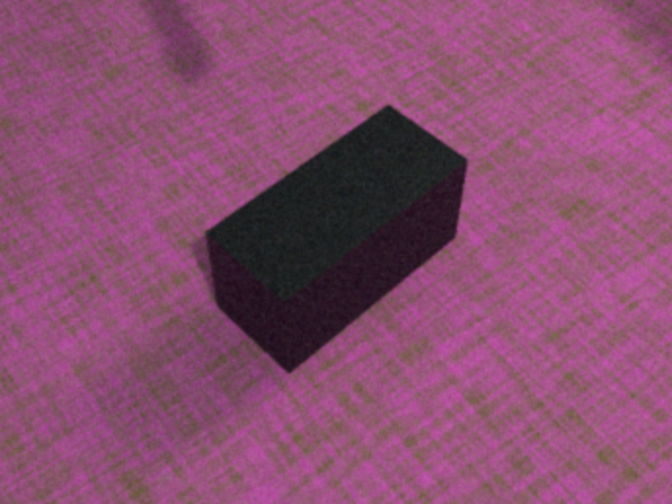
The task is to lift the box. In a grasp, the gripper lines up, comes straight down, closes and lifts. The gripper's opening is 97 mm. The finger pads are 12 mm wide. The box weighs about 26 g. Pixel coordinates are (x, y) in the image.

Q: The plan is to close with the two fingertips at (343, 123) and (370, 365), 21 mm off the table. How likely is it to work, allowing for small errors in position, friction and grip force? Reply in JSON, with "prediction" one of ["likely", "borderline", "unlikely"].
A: {"prediction": "borderline"}
